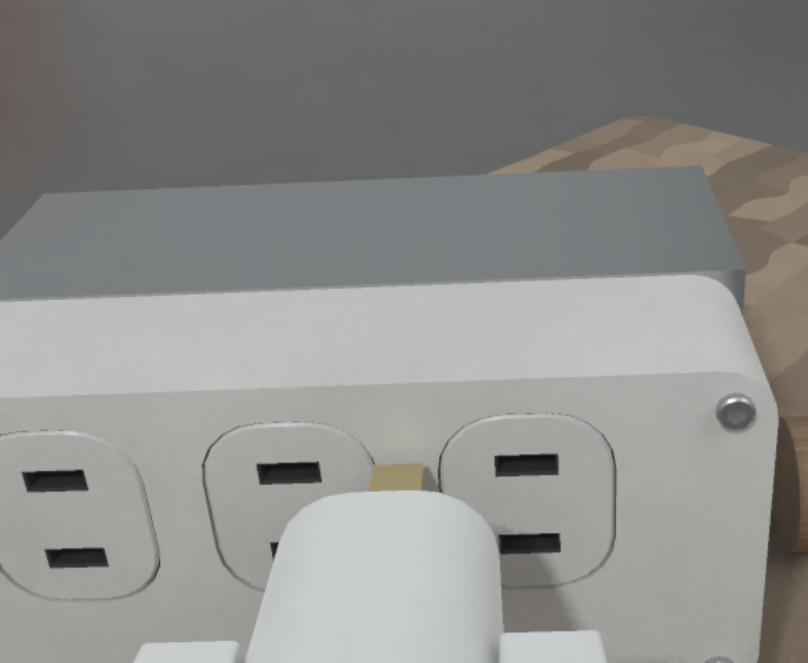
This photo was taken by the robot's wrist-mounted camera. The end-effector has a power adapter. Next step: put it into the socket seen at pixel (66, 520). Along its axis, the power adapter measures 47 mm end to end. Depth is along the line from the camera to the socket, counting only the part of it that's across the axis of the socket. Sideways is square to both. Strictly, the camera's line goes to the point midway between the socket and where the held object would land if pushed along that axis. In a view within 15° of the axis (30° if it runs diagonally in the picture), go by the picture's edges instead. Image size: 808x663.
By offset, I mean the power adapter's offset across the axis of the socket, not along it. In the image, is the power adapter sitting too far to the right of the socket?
Yes
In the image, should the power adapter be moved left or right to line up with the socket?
Left
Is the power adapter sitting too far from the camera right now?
No
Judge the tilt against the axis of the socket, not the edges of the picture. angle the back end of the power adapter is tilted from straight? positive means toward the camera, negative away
+4°
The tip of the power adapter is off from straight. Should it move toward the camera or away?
toward
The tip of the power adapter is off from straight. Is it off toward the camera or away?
away
